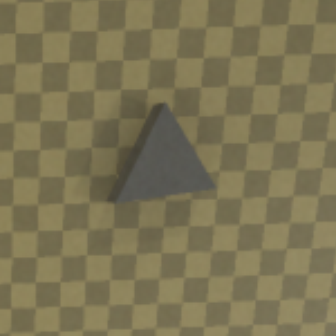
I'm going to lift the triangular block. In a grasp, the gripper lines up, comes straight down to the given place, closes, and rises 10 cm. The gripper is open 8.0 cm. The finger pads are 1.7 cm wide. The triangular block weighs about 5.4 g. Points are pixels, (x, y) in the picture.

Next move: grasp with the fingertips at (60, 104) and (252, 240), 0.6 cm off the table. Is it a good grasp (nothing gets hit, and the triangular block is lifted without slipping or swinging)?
Yes.
